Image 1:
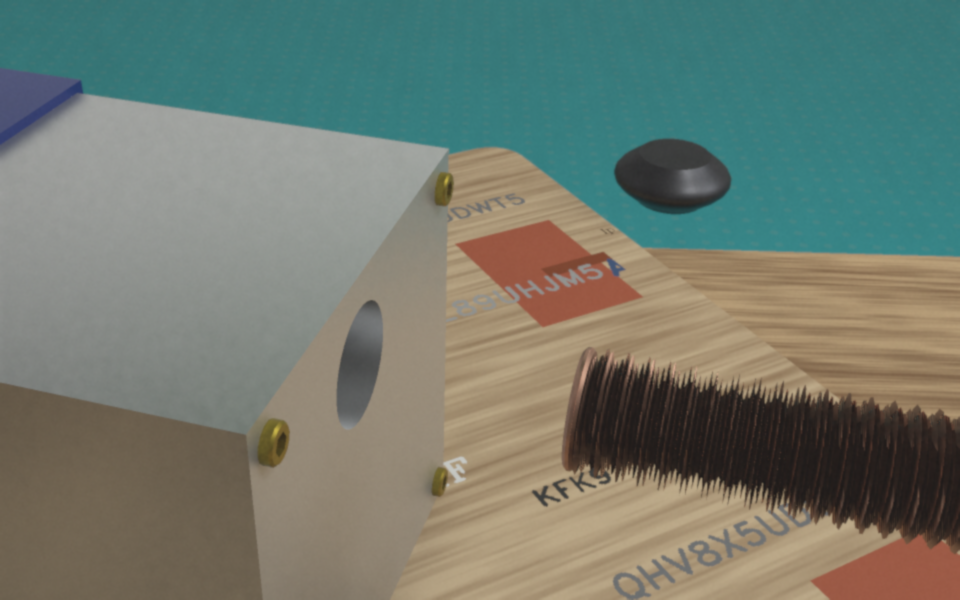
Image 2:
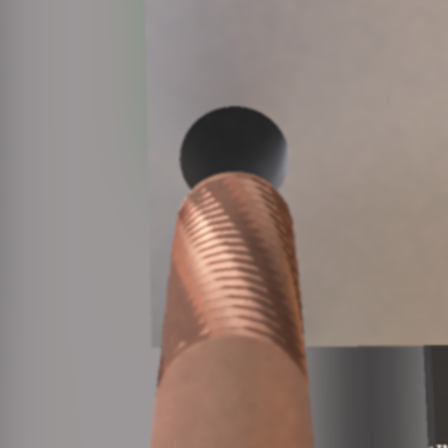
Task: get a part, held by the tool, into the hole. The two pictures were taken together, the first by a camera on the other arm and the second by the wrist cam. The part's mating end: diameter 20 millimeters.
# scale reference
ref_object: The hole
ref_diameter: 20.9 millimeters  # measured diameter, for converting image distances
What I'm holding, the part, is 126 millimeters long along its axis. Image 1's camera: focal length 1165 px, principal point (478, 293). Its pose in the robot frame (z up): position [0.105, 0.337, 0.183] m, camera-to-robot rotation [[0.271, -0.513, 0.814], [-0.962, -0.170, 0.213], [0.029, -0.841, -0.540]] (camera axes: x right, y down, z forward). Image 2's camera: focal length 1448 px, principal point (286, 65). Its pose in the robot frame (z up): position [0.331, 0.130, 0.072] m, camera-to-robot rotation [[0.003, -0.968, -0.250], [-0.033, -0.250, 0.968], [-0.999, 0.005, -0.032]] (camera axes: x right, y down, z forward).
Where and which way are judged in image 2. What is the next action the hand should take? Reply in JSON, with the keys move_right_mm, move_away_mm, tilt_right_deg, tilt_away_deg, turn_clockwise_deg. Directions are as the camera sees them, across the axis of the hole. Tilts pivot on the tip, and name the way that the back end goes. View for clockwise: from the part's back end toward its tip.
{"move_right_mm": 0.0, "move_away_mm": -0.3, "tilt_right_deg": 0, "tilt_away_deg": 0, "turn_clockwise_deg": 0}
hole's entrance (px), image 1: (360, 364)
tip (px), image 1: (575, 407)
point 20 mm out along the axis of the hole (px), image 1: (482, 388)
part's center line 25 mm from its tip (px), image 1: (740, 440)
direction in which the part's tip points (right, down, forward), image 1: [-0.96, -0.17, 0.22]
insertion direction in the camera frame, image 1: [-0.96, -0.17, 0.21]
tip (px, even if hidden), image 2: (234, 225)
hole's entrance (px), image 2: (234, 158)
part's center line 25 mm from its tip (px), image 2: (233, 285)
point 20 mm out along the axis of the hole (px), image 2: (234, 193)
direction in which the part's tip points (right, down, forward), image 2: [-0.03, -0.25, 0.97]
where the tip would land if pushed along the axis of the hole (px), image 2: (234, 160)
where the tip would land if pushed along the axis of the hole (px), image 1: (360, 366)
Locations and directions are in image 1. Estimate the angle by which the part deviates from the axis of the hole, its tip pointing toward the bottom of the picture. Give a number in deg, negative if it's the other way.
-0.1
